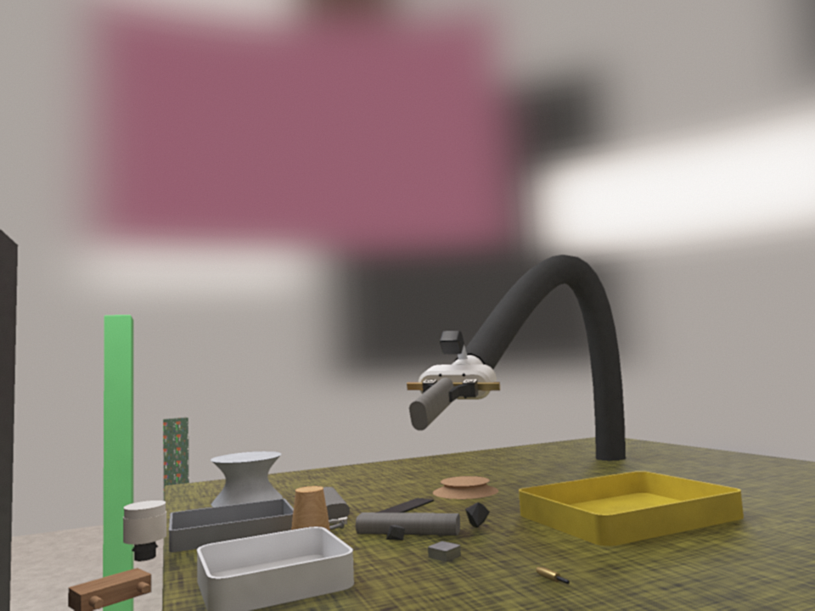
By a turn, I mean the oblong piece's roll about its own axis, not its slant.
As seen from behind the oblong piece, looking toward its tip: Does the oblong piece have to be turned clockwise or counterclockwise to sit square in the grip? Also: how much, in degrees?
Counterclockwise, 5°

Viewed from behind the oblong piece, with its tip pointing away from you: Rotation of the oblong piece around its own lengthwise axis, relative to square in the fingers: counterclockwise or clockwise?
Clockwise

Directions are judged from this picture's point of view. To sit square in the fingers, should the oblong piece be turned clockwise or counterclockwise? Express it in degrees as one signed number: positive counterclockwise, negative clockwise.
-5

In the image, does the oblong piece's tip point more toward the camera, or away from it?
Toward
